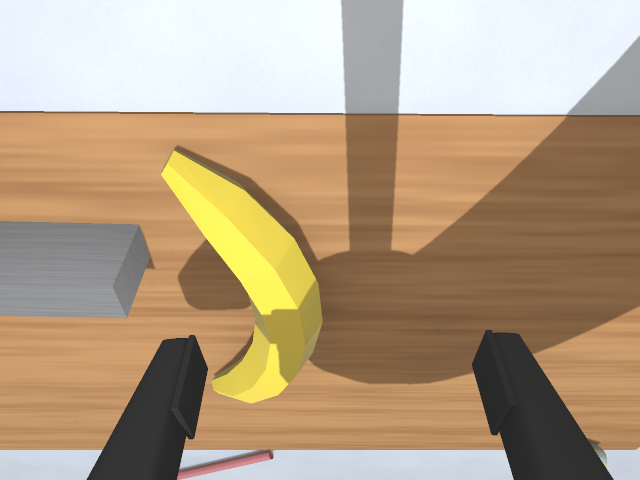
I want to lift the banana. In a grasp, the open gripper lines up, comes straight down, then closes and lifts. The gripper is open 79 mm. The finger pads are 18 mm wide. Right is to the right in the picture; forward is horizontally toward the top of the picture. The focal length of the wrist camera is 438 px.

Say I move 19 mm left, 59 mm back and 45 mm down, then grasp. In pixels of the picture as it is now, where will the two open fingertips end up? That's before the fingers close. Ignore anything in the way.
(204, 334) and (377, 331)

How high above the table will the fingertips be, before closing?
9 mm

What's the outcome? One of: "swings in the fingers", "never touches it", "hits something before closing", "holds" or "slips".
holds

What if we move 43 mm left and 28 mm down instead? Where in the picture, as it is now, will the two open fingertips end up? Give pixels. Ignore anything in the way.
(89, 277) and (326, 272)

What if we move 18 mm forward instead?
(189, 315) and (495, 309)

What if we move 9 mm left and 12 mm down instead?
(181, 318) and (439, 313)

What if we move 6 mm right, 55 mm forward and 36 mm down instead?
(210, 114) and (518, 106)
